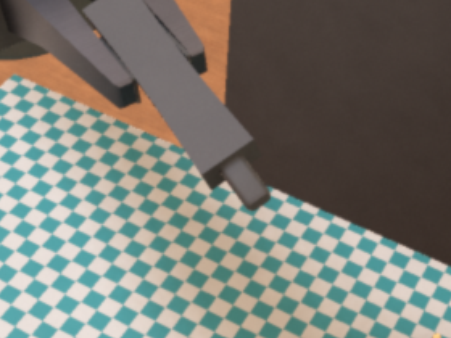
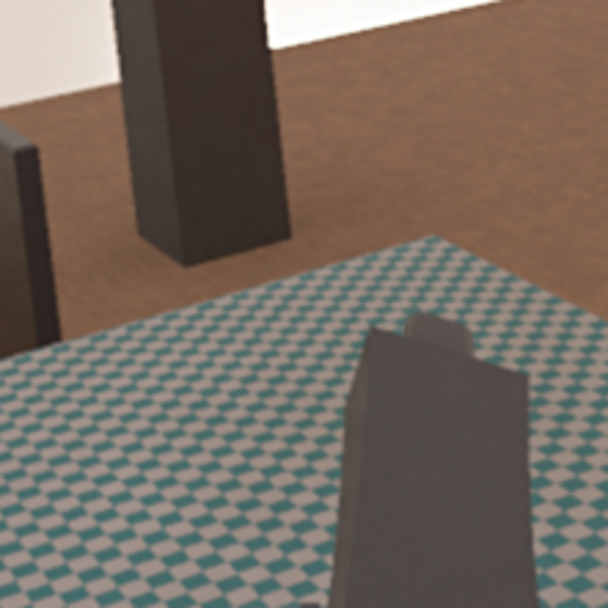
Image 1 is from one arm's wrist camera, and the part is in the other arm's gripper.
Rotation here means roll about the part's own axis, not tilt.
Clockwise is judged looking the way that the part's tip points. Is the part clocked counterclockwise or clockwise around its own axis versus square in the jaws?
clockwise
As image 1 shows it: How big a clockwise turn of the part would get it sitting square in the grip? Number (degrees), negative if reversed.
16.8
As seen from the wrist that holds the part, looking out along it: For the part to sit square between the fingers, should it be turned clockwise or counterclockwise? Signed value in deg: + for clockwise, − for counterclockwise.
-16.8
